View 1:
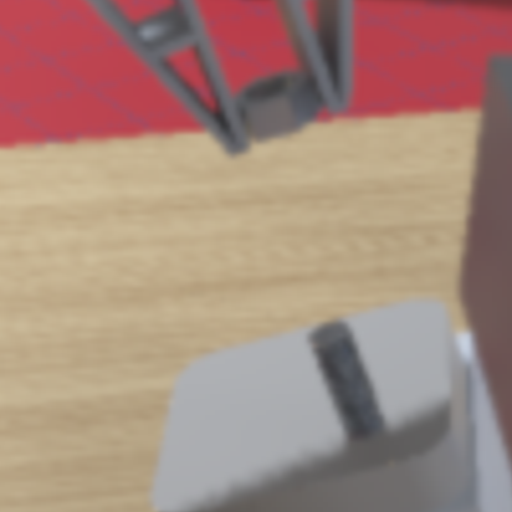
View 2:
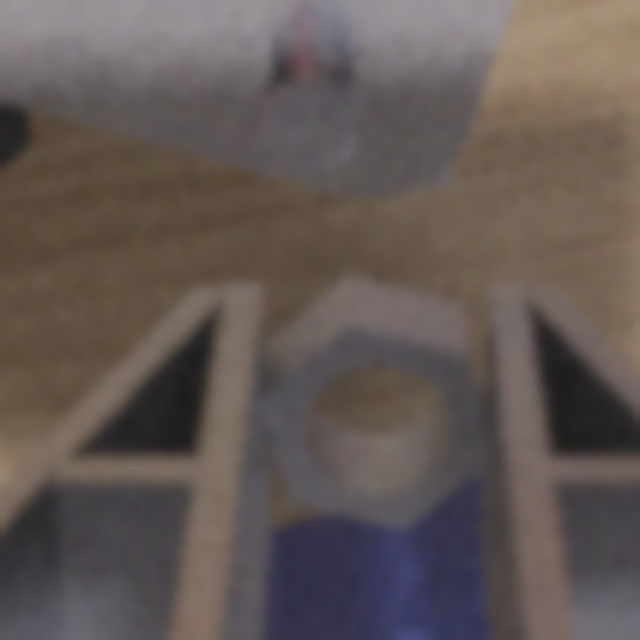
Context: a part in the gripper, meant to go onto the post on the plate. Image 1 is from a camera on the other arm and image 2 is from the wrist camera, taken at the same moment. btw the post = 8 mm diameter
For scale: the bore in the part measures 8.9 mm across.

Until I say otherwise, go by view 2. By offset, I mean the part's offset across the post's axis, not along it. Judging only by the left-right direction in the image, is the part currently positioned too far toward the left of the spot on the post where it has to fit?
No
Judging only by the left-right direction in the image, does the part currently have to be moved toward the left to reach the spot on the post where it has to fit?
Yes
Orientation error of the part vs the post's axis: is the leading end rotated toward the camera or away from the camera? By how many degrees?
0 degrees
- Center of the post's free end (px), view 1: (327, 331)
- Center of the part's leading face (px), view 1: (281, 123)
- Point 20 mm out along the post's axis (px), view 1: (290, 235)
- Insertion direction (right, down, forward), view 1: [0.37, 0.85, 0.38]
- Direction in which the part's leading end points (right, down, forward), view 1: [0.36, 0.85, 0.38]
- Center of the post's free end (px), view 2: (309, 128)
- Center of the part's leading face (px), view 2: (375, 375)
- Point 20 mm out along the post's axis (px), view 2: (301, 234)
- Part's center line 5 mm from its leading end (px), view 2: (376, 415)
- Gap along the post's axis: 40.1 mm
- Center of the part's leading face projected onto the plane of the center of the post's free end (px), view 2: (376, 132)
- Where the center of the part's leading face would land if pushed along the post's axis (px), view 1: (356, 320)
